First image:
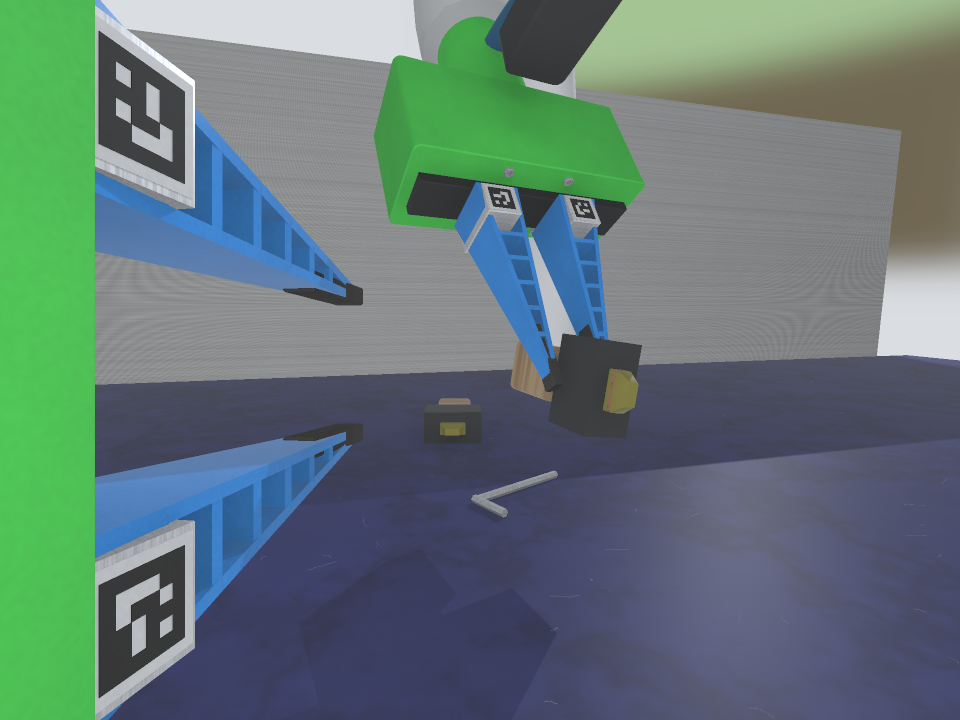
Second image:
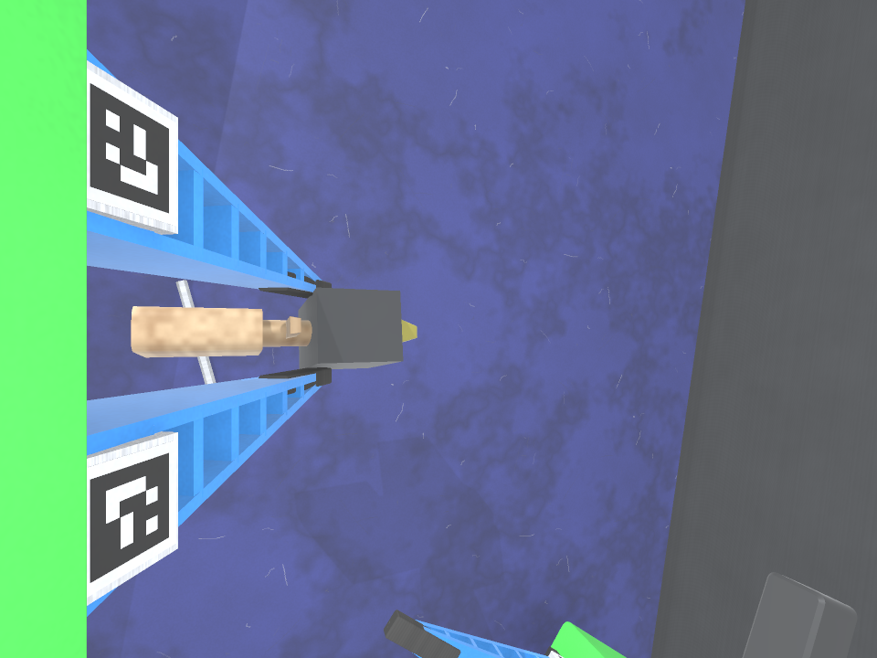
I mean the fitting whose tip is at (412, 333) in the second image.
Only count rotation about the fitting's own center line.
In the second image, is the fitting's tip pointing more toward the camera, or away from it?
Away

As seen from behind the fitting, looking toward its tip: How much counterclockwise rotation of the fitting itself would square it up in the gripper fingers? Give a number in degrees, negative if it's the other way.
-7

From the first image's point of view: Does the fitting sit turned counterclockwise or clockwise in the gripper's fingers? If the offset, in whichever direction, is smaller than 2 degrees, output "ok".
Clockwise

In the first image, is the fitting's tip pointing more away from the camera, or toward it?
Toward

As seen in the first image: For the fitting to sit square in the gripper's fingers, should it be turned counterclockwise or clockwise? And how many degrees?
Counterclockwise, 7 degrees

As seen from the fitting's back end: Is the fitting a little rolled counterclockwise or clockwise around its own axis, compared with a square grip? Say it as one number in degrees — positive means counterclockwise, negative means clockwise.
+7
